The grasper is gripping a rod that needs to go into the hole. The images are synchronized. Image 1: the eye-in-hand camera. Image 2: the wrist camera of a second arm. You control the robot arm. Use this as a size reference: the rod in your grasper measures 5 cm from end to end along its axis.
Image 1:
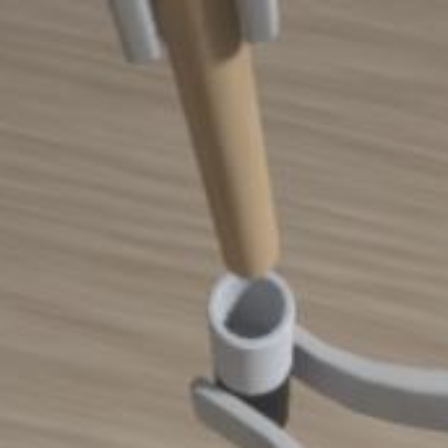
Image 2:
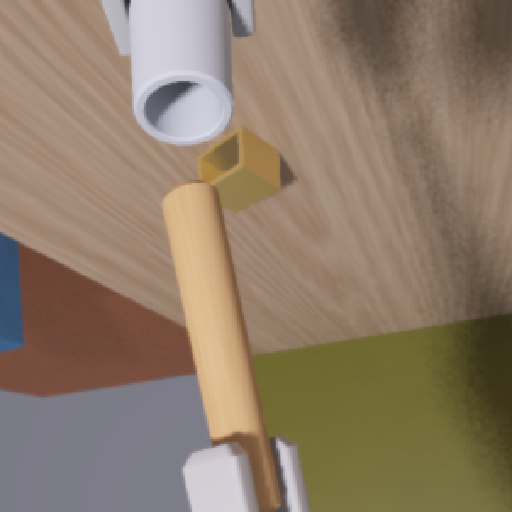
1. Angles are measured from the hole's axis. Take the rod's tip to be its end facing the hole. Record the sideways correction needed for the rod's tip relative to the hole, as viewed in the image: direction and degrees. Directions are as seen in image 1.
Left, 7°
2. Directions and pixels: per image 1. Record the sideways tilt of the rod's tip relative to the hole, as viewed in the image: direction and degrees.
Right, 7°
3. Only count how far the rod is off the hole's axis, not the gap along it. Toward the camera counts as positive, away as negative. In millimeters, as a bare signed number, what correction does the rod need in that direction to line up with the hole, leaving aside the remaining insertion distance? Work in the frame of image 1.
-1
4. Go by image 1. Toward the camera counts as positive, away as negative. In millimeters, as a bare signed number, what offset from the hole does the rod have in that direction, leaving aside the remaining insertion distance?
1
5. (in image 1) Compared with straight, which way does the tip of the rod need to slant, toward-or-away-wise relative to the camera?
Toward the camera
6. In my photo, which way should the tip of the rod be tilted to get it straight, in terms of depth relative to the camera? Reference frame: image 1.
Toward the camera
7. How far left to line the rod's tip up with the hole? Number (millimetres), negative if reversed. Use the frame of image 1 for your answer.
0
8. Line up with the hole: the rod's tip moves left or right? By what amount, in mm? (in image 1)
0 mm
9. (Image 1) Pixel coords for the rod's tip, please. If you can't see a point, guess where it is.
(251, 255)
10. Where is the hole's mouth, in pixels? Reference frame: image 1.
(250, 306)
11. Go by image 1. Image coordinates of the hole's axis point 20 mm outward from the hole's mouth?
(247, 210)
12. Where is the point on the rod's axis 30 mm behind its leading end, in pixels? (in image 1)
(216, 90)
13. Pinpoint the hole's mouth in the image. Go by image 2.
(184, 113)
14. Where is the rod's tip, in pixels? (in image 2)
(188, 192)
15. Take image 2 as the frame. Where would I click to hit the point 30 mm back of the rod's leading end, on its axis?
(229, 388)
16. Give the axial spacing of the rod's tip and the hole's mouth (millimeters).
12 mm
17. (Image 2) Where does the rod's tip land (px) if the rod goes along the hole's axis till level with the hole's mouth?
(185, 109)
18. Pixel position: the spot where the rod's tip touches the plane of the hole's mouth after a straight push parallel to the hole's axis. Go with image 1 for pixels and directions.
(253, 310)
